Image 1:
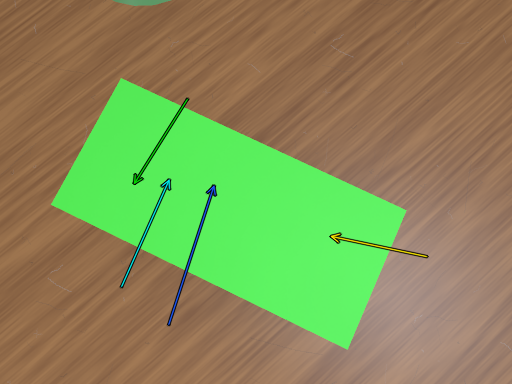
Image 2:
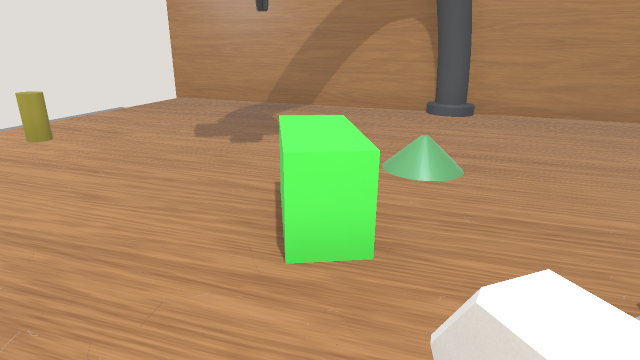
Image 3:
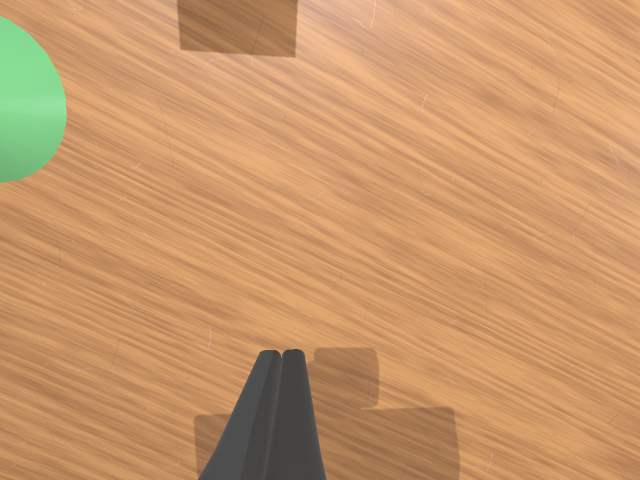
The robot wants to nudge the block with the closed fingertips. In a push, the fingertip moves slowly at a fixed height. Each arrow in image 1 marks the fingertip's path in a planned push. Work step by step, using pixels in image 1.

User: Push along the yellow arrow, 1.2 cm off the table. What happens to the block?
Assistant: Center of mass: [233, 216]
Path: [426, 256] to [331, 236]
Looking along the push, its line passes 0.2 cm right of the center of mass.
That leaves almost no lever to turn it.
Answer: It slides along with almost no turn.
